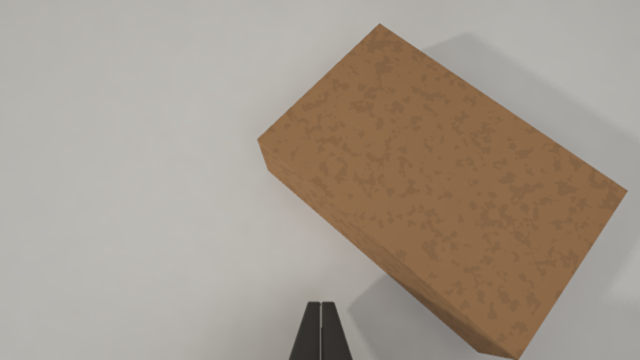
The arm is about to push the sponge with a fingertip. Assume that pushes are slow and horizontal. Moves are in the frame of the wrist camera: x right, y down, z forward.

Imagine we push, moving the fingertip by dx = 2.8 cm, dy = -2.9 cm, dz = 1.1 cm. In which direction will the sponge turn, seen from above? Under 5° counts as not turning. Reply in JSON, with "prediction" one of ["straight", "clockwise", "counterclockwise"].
{"prediction": "straight"}

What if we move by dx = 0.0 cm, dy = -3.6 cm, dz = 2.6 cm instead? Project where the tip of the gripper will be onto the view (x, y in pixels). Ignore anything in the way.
[320, 195]

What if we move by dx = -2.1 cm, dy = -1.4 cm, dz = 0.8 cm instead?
[261, 260]
